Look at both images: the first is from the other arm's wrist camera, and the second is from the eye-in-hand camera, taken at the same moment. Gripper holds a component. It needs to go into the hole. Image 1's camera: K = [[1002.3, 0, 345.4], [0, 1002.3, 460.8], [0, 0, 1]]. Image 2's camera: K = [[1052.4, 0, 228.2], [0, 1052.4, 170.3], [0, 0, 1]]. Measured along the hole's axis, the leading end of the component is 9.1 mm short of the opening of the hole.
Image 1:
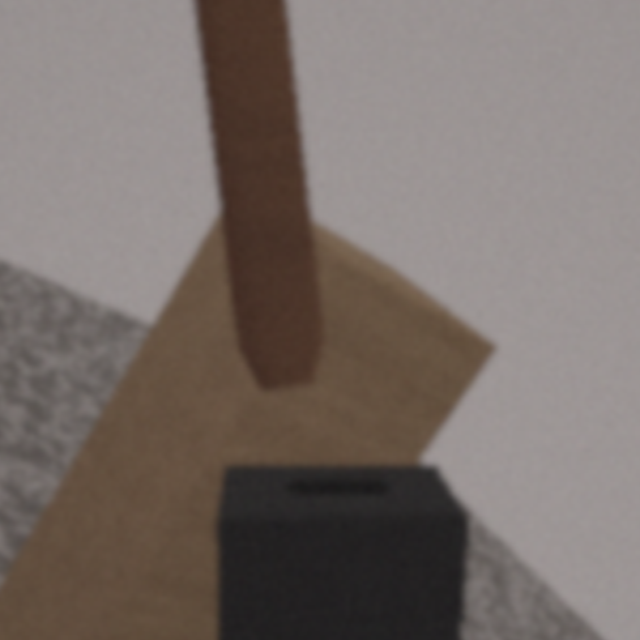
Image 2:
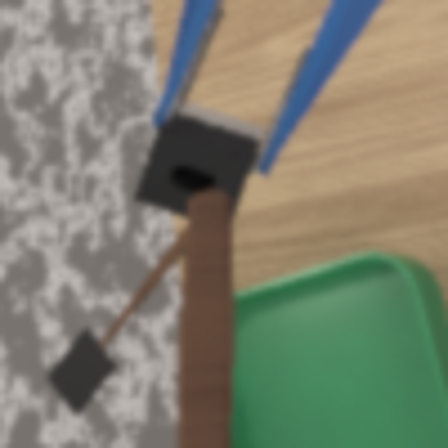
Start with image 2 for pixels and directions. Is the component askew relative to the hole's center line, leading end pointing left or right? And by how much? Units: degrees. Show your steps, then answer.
Leading end at (210, 195)
50 mm back along its center line: (207, 300)
If it were straight, that would be at (182, 250)
The difference has a component of 24.7 px right
At about 6.57 px/mm, that's 24.7 / 6.57 = 3.8 mm
Its tail end leans asin(3.8 / 50) = 4° that way, so its leading end points left
Answer: 4 degrees left
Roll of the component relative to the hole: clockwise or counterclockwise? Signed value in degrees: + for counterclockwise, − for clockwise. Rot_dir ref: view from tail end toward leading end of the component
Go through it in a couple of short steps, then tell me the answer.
Across its leading end, its midline runs from (198, 196) to (222, 194)
Matched to the hole, that would run from (198, 192) to (221, 199)
So it's rolled about 24° counterclockwise
Answer: 24
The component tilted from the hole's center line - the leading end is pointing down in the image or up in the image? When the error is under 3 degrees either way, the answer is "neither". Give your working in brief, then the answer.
Leading end at (210, 195)
50 mm back along its center line: (207, 300)
If it were straight, that would be at (182, 250)
The difference has a component of 50.9 px down in the image
At about 6.44 px/mm, that's 50.9 / 6.44 = 7.9 mm
Its tail end leans asin(7.9 / 50) = 9° that way, so its leading end points up in the image
Answer: Up
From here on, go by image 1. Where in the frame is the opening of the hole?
(337, 486)
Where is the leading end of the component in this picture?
(287, 387)
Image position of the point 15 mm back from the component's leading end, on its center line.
(266, 213)
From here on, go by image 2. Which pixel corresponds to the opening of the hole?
(193, 180)
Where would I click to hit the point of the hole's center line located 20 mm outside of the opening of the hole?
(182, 196)
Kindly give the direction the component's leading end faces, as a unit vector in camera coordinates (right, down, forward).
[-0.01, -0.30, 0.95]
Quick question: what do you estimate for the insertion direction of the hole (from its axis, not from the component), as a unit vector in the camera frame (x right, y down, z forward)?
[0.07, -0.14, 0.99]
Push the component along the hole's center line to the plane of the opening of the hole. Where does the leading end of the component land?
(213, 188)
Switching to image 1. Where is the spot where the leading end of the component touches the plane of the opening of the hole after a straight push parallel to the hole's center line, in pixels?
(286, 486)
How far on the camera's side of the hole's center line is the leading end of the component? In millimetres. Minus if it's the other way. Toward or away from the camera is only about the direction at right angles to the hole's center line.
0.1
